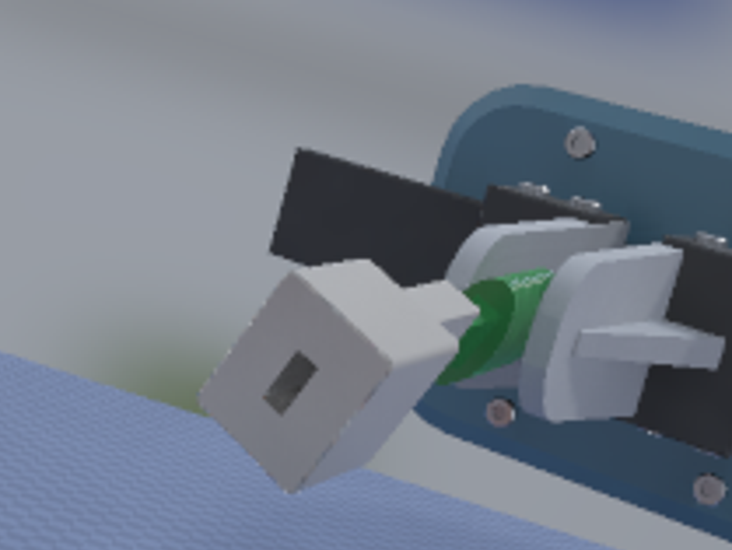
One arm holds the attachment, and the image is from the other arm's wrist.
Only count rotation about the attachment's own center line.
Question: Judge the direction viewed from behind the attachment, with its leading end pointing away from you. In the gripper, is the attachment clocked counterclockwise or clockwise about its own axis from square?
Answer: Counterclockwise
